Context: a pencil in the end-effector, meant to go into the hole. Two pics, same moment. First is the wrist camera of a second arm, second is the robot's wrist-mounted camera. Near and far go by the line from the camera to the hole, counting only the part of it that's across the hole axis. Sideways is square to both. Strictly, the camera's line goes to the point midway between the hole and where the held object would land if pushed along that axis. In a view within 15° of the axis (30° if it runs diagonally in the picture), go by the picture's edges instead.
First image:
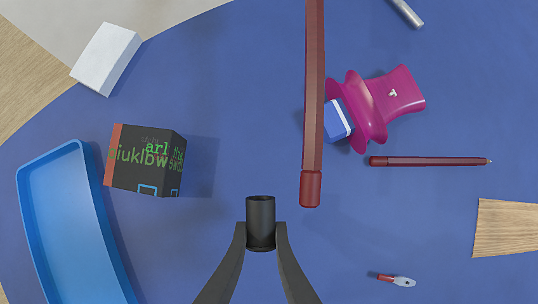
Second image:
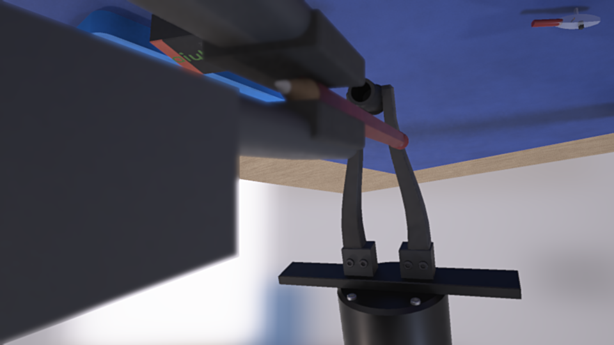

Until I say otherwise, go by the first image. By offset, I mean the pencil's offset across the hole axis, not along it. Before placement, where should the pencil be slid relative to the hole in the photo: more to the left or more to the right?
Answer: It should be slid more to the left.

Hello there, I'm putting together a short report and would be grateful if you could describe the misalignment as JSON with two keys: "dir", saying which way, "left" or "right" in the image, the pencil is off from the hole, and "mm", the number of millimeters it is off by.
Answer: {"dir": "right", "mm": 19.7}

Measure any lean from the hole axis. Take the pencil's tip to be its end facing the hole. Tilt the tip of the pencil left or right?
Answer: Right

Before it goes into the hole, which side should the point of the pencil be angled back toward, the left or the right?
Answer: It should be angled back toward the right.

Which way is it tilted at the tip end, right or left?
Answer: left

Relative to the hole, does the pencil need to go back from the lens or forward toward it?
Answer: Back from the lens, 24.9 mm.
